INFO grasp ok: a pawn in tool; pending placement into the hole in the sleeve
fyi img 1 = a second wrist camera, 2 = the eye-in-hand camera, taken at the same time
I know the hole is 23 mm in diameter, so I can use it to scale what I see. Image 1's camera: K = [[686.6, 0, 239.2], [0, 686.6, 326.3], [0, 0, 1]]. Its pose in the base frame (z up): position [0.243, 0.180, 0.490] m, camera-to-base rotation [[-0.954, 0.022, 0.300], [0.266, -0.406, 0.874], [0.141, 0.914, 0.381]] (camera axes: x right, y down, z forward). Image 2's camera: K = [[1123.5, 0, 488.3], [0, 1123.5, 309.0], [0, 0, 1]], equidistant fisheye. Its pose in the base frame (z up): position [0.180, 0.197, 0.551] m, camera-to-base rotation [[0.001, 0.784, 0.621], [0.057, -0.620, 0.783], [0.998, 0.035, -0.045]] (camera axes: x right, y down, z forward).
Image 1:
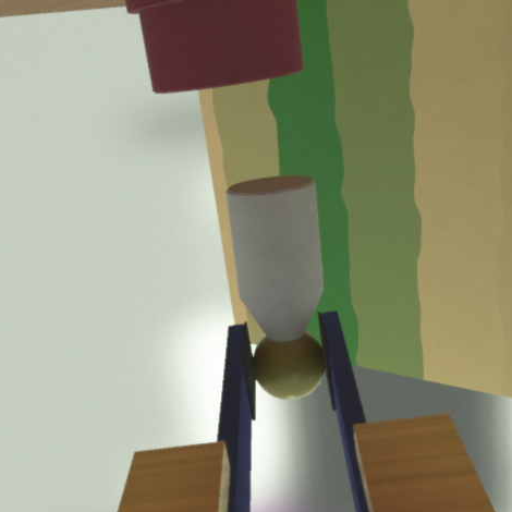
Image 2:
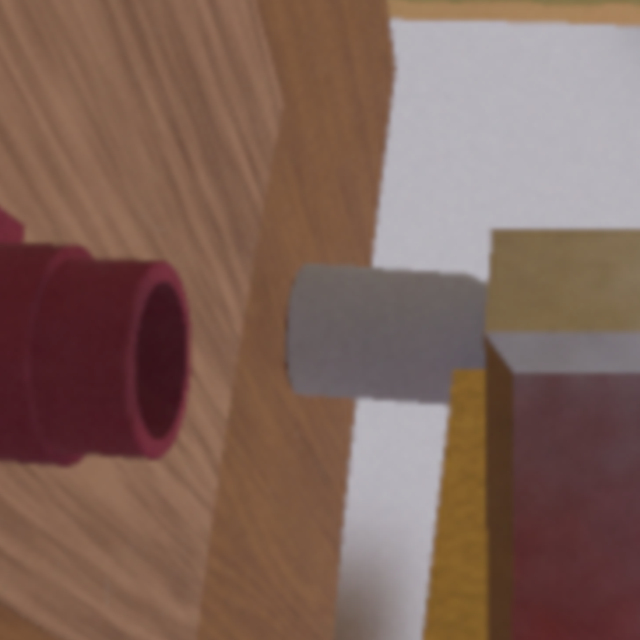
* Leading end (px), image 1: [270, 183]
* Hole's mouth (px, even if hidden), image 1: [228, 81]
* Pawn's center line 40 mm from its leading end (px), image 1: [288, 363]
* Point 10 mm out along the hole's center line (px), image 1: [235, 135]
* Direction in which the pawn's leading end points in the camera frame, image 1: [-0.12, -0.93, -0.36]
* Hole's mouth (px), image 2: [162, 360]
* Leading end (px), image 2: [299, 328]
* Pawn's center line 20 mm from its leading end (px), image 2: [442, 338]
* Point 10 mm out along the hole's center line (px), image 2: [228, 363]
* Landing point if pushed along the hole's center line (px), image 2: [160, 323]
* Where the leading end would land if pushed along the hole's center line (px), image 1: [256, 77]
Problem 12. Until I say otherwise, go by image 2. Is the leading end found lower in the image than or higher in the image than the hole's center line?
Higher
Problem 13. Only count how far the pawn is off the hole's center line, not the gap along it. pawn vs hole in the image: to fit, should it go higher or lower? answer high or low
low
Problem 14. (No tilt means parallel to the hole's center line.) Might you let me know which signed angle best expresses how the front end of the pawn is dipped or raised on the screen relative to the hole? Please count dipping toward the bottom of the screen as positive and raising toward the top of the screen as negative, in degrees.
-2°
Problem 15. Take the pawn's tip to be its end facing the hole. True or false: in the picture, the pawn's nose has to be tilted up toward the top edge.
False
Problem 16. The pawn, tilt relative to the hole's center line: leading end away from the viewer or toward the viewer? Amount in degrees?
Away, 1°
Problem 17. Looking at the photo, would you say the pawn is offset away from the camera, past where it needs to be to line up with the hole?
No
